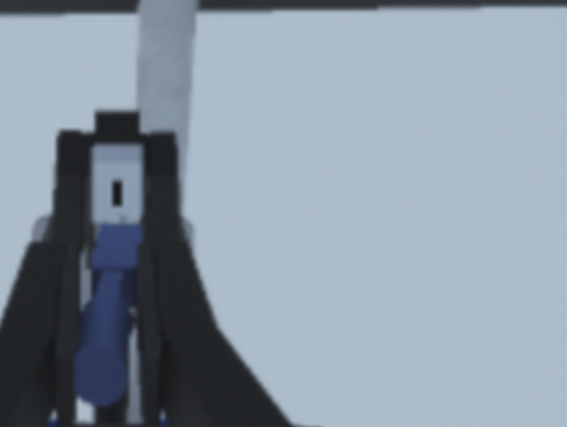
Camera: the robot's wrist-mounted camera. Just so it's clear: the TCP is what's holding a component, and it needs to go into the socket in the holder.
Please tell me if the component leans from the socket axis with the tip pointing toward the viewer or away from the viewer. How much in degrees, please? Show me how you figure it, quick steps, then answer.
If it were straight, the component would be seen about 31° from end-on
It's seen about 26° from end-on
Its back end leans 31 - 26 = 5° toward the viewer, so its tip points away from the viewer
Final answer: 5° away
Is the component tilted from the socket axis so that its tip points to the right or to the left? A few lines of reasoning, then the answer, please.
Tip at (123,227)
30 mm back along its center line: (106,325)
If it were straight, that would be at (125,341)
The difference has a component of 18.7 px to the left
At about 7.48 px/mm, that's 18.7 / 7.48 = 2.5 mm
Its back end leans asin(2.5 / 30) = 5° that way, so its tip points to the right
Final answer: Right
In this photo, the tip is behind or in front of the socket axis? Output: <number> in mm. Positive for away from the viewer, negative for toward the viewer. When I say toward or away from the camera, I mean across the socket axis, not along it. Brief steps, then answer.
Tip at (123,227), socket at (117,193)
Gap along the axis ≈ 13.8 mm
Pushed straight in, it lands at (123,187)
Its miss has a component of 5.7 px toward the viewer
Scale that way ≈ 5.05 px/mm
Offset = 5.7 / 5.05 = 1.1 mm
Final answer: -1.1
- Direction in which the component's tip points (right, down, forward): [0.08, -0.47, 0.88]
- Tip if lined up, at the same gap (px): (117,233)
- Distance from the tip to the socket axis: 1.6 mm
